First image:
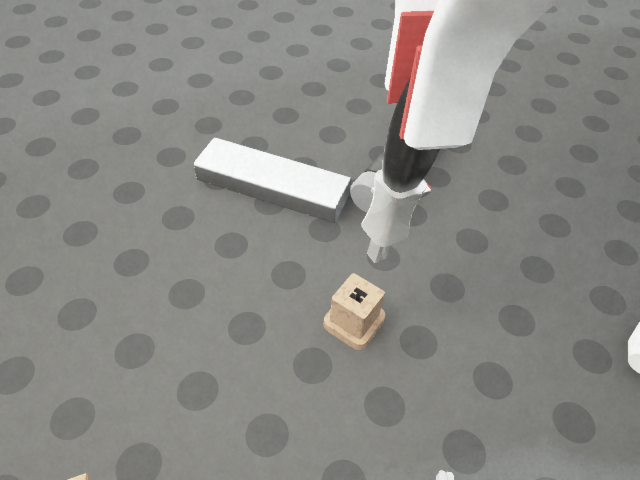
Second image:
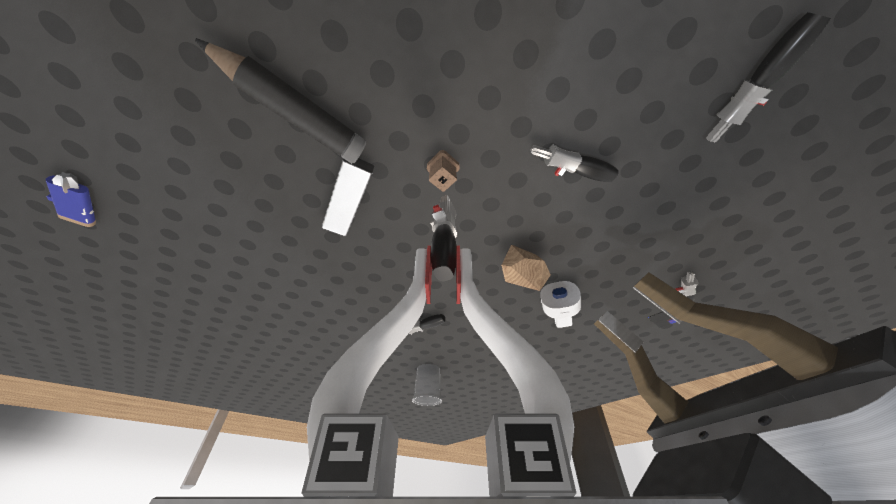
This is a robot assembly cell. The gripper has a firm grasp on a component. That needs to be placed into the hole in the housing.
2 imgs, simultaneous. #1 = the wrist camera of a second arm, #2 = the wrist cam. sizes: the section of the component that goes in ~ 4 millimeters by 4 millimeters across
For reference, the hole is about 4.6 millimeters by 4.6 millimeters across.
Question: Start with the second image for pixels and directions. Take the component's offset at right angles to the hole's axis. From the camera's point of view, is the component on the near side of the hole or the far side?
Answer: The near side.
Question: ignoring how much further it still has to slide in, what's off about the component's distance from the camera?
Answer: it's too close
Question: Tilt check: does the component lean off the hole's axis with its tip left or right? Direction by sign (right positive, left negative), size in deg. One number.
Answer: 0.6
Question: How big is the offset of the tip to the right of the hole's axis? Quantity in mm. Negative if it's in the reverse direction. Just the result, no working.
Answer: 2
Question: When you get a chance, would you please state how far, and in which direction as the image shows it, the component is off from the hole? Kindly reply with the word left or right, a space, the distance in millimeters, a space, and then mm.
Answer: right 2 mm
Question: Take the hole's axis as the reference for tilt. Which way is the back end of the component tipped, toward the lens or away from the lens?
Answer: Toward the lens
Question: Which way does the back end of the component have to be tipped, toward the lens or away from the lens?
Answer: Away from the lens
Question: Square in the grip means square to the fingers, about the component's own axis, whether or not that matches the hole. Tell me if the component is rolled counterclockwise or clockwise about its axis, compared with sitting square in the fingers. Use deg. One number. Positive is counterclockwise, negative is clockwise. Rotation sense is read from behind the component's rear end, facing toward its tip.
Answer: 23.5
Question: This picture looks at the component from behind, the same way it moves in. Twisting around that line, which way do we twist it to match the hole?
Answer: Counterclockwise.
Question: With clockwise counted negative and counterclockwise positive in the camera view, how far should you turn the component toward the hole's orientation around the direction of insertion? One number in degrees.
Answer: +22.9°
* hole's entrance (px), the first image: [358, 295]
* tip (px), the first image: [375, 257]
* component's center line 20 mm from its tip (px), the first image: [391, 210]
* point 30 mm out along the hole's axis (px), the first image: [368, 236]
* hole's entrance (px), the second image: [442, 180]
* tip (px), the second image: [445, 198]
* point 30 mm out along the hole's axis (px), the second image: [442, 210]
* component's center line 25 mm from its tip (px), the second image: [444, 224]
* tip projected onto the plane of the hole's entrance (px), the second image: [445, 176]
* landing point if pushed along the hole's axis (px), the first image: [367, 299]
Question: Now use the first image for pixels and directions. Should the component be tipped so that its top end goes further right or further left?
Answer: left
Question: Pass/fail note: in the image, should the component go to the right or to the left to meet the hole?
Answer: To the left
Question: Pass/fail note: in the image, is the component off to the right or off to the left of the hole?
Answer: Off to the right
